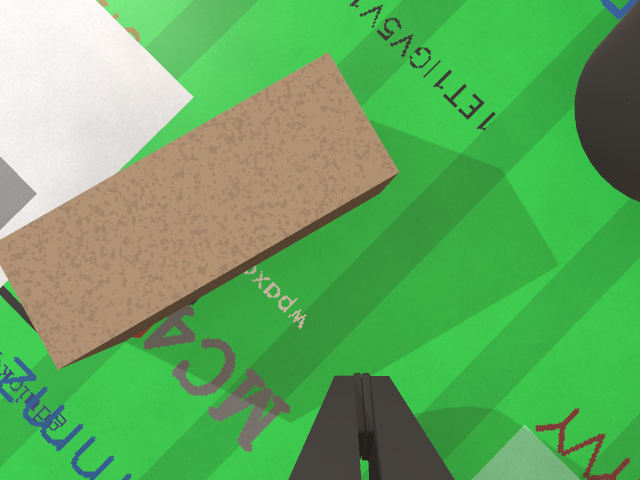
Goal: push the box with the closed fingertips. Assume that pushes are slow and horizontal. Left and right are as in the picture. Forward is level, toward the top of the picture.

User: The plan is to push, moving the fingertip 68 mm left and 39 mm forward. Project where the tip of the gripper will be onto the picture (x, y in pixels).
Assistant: (95, 238)

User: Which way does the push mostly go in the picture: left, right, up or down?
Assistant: left

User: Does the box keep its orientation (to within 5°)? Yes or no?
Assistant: No

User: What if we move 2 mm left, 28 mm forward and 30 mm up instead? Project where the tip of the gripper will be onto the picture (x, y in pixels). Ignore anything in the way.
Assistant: (361, 285)

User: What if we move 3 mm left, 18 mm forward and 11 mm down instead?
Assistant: (346, 312)
